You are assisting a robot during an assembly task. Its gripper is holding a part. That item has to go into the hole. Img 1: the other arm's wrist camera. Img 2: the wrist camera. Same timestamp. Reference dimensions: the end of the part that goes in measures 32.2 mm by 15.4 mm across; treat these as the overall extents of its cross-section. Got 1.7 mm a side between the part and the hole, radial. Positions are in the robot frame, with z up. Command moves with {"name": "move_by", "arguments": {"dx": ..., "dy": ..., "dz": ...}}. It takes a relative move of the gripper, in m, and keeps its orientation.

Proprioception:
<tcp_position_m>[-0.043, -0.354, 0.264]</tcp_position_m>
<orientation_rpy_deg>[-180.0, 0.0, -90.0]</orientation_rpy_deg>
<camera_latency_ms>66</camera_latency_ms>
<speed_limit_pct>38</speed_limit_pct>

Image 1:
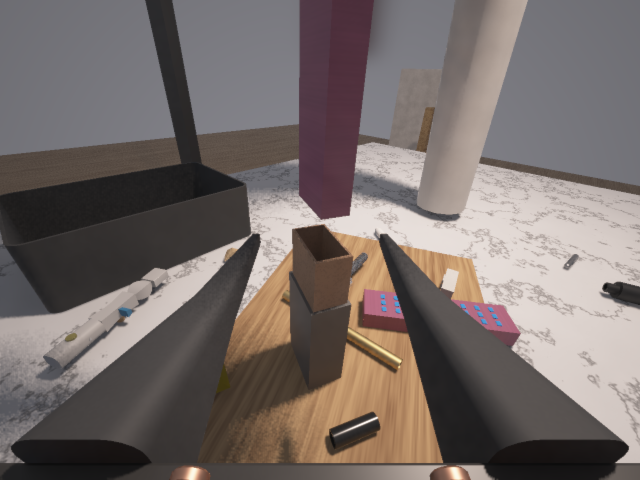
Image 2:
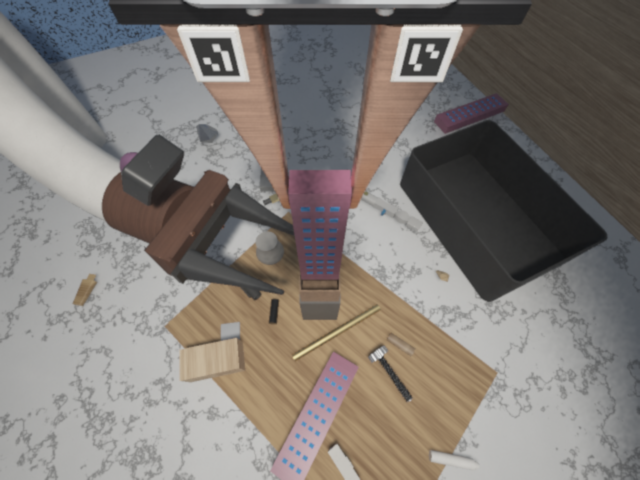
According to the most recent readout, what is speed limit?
38%
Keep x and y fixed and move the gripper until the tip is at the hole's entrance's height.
{"name": "move_by", "arguments": {"dx": 0.000, "dy": 0.000, "dz": -0.022}}
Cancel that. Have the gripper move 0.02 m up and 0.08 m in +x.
{"name": "move_by", "arguments": {"dx": 0.080, "dy": 0.000, "dz": 0.020}}
